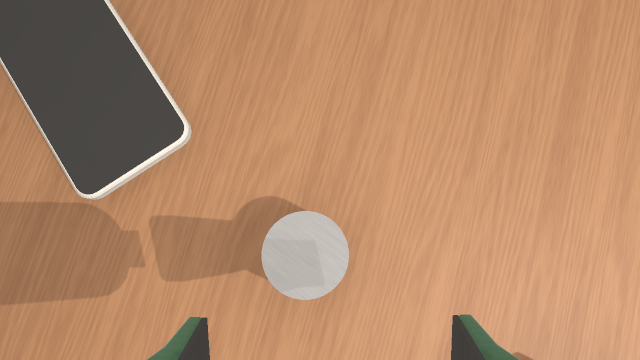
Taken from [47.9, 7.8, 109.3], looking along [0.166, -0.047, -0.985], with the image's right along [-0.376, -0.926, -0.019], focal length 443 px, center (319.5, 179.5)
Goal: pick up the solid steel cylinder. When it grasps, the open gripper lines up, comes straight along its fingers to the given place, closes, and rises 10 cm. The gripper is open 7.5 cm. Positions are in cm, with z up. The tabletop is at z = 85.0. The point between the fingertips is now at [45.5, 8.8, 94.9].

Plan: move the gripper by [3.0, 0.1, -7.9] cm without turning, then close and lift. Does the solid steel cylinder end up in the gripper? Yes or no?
Yes

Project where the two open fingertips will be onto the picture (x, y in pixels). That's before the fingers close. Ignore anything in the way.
[228, 255] and [379, 254]

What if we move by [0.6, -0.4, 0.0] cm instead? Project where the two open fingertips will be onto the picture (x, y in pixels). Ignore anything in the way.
[216, 321] and [455, 319]

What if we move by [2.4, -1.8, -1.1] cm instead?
[243, 251] and [461, 248]
